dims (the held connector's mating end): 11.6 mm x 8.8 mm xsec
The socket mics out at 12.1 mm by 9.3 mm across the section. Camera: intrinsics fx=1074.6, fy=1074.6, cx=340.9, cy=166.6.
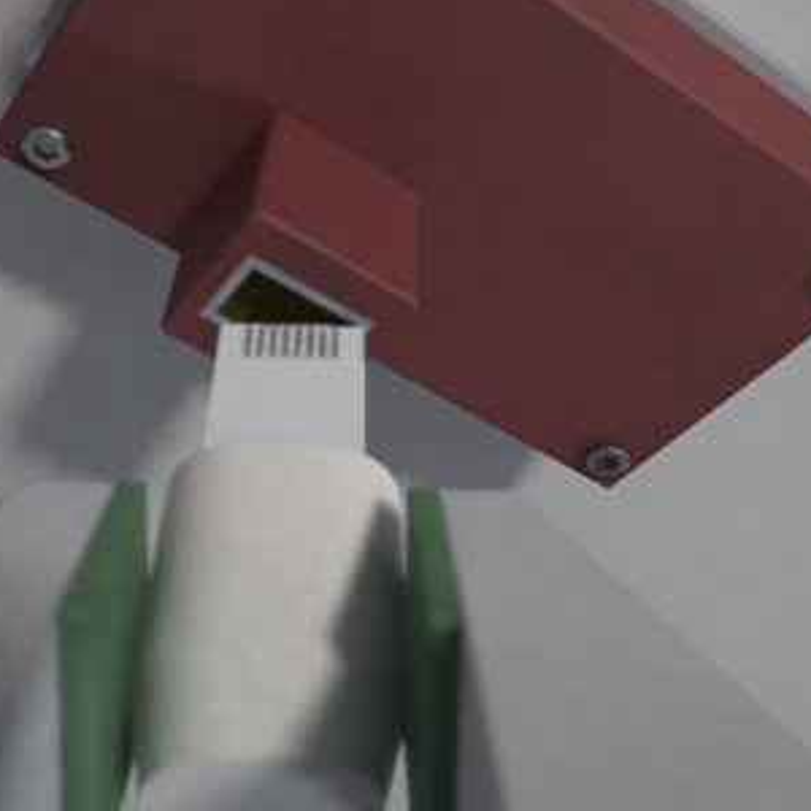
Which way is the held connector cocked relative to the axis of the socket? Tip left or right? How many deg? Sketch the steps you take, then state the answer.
Tip at (293, 353)
30 mm back along its center line: (269, 697)
If it were straight, that would be at (246, 703)
The difference has a component of 21.7 px right
At about 16.61 px/mm, that's 21.7 / 16.61 = 1.3 mm
Its tail end leans asin(1.3 / 30) = 2° that way, so its tip points left
Final answer: 2 degrees left

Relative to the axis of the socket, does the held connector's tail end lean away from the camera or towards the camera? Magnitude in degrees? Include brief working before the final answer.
If it were straight, the held connector would be seen about 44° from end-on
It's seen about 43° from end-on
Its tail end leans 44 - 43 = 1° towards the camera, so its tip points away from the camera
Final answer: 1 degree towards

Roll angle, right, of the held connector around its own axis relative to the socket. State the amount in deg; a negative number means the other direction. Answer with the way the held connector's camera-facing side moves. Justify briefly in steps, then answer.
Across its tip, its midline runs from (223, 352) to (362, 355)
Matched to the socket, that would run from (233, 323) to (350, 383)
So it's rolled about 34° left
Final answer: -34

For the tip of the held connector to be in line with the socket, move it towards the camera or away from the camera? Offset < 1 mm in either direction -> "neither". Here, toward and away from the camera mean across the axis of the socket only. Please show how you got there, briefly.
Tip at (293, 353), socket at (286, 319)
Gap along the axis ≈ 12.1 mm
Pushed straight in, it lands at (305, 262)
Its miss has a component of 59.0 px towards the camera
Scale that way ≈ 8.02 px/mm
Offset = 59.0 / 8.02 = 7.4 mm
Final answer: away

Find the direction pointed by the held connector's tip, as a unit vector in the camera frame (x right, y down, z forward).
[0.01, -0.54, 0.84]

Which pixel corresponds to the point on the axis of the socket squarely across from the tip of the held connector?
(273, 412)
